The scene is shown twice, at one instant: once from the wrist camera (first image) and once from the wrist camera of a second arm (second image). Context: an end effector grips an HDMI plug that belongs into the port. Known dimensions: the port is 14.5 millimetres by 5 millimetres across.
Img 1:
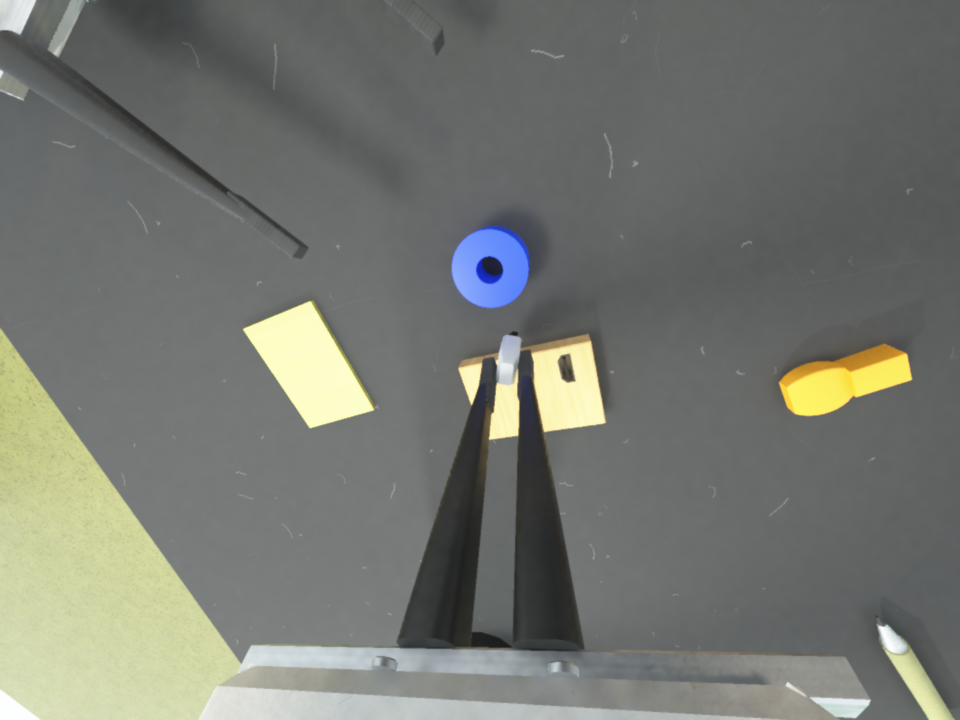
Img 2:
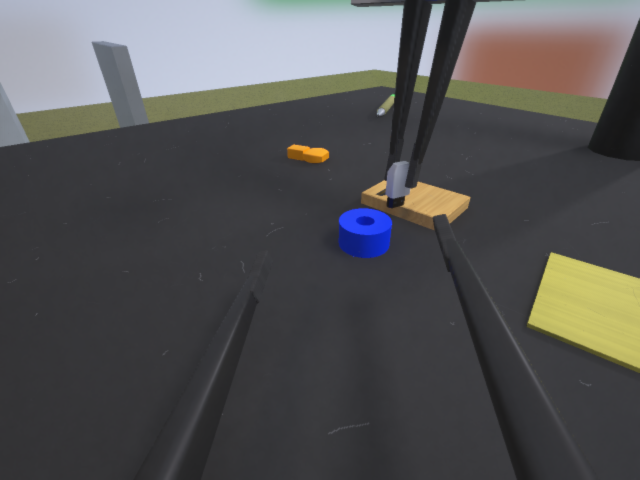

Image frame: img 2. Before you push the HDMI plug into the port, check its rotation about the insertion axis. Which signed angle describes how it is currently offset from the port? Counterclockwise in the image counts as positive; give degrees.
-22°
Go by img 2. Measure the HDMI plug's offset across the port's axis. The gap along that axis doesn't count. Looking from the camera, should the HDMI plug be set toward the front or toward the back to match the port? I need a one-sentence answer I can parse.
It should be set toward the back.
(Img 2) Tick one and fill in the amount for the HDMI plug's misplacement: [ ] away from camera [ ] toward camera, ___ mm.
Toward camera, 29.7 mm
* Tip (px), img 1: [511, 344]
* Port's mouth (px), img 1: [566, 368]
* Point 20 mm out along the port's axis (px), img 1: [568, 388]
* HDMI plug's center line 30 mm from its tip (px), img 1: [506, 371]
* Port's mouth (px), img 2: [384, 192]
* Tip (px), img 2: [396, 205]
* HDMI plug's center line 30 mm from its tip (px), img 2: [400, 166]
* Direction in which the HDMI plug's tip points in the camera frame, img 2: [0.02, 0.84, 0.55]
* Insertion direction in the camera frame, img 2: [0.02, 0.84, 0.55]
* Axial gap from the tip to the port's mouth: 0.37 cm
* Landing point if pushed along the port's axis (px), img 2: [395, 210]
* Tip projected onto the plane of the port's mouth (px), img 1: [512, 341]
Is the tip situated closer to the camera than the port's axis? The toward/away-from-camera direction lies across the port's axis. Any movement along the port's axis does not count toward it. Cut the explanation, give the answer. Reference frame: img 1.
Yes
